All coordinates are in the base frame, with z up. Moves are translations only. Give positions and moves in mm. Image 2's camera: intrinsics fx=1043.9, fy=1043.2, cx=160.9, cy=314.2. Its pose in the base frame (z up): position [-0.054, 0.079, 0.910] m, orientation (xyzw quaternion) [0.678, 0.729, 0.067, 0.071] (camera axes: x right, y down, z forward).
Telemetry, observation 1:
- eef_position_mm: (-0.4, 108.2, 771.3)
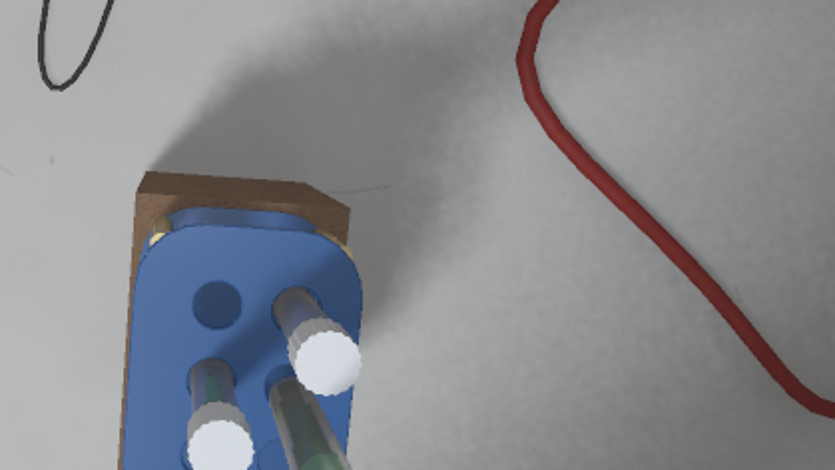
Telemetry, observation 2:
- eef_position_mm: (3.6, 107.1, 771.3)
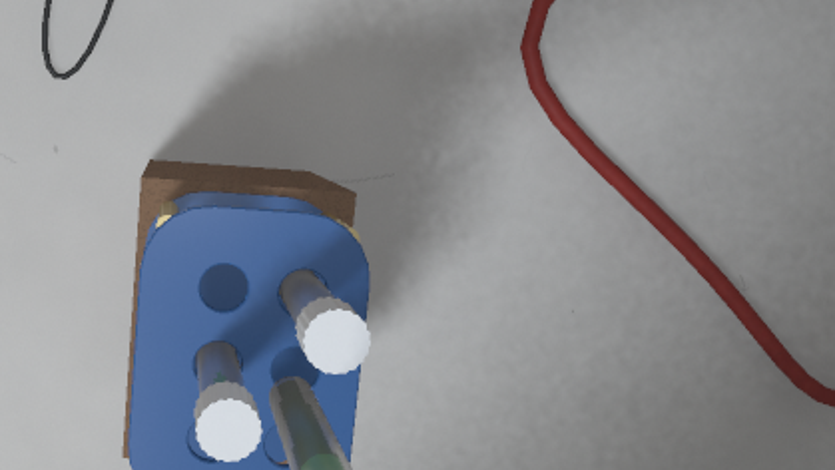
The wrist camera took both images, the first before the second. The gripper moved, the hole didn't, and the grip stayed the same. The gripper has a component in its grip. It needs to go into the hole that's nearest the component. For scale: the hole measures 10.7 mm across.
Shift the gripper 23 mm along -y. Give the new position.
(3.6, 84.1, 771.3)
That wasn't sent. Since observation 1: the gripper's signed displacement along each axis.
(4.0, -1.1, 0.0)
